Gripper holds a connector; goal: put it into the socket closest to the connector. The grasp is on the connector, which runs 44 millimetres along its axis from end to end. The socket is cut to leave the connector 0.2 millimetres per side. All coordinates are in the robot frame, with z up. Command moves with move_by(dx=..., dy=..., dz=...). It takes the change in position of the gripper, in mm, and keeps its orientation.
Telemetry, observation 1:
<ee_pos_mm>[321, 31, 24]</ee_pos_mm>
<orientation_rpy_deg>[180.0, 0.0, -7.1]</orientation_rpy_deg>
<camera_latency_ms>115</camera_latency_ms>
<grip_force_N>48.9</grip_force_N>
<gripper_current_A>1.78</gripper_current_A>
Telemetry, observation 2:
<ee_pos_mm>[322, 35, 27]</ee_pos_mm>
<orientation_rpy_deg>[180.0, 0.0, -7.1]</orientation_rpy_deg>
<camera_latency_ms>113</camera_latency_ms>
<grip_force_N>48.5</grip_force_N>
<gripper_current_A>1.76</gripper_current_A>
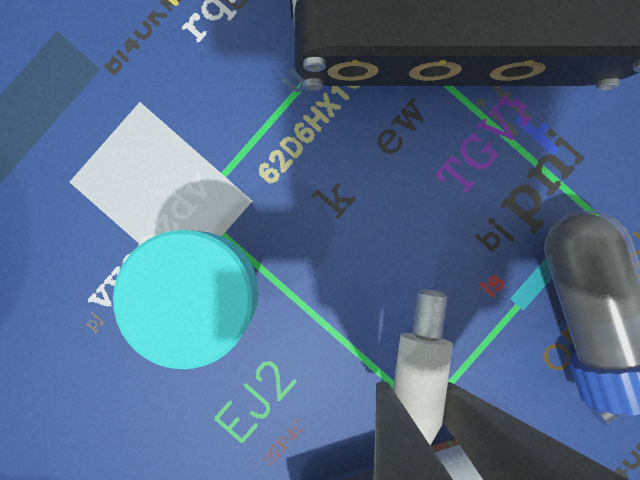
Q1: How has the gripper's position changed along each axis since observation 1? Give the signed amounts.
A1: [1, 4, 3]

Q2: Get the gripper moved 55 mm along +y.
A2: move_by(dx=0, dy=55, dz=0)

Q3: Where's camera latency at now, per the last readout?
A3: 113 ms
